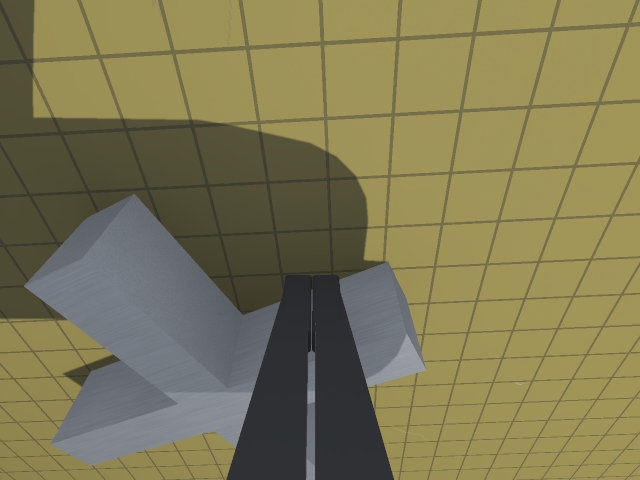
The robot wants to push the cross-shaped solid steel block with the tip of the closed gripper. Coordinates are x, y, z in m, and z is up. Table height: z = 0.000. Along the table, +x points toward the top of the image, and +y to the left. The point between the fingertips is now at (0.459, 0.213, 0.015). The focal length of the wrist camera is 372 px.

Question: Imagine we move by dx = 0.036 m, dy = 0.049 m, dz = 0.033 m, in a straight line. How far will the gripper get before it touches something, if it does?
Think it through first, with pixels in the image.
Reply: Path of the gripper's tip: (312, 284) to (27, 266)
Height above the table: 0.015 m to 0.048 m
Nothing is in the way.
Answer: All the way
